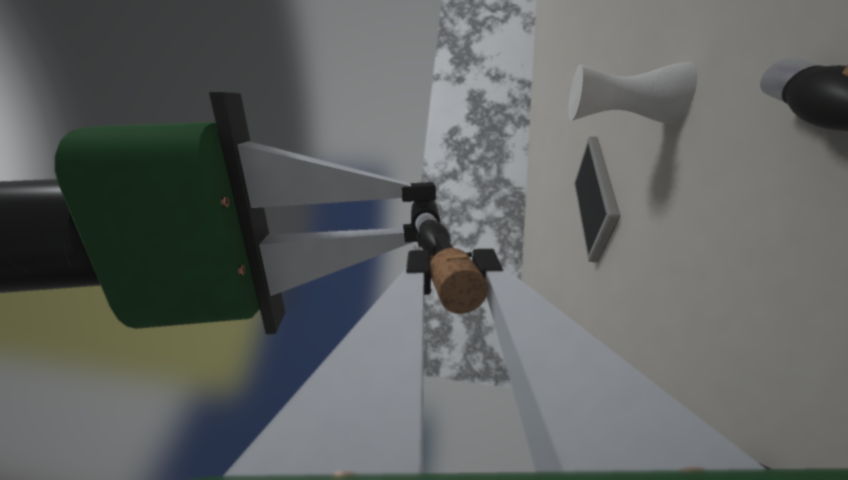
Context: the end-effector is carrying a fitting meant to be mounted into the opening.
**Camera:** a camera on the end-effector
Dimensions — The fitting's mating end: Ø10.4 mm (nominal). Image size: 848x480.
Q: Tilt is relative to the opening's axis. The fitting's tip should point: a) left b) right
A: b
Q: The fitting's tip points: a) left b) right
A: a
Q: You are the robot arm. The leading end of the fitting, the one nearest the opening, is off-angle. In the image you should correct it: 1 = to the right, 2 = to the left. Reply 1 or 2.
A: 1
